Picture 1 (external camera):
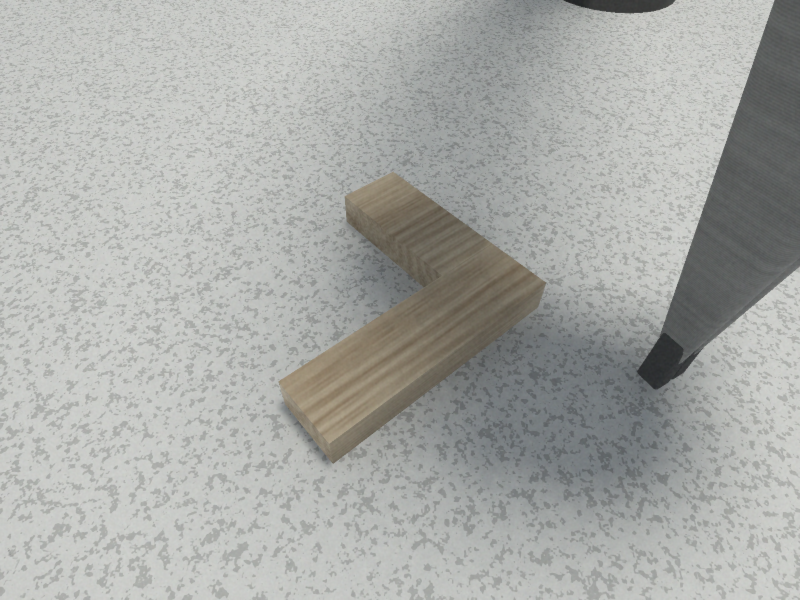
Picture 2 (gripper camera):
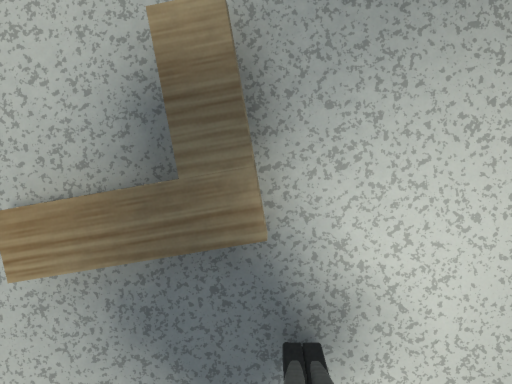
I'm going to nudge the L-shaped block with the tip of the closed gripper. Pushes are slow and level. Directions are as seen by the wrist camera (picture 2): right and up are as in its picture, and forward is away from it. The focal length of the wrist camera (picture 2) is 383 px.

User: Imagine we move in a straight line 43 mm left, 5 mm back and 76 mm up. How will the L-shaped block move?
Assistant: It slides, and turns counterclockwise by about 30° (seen from above).
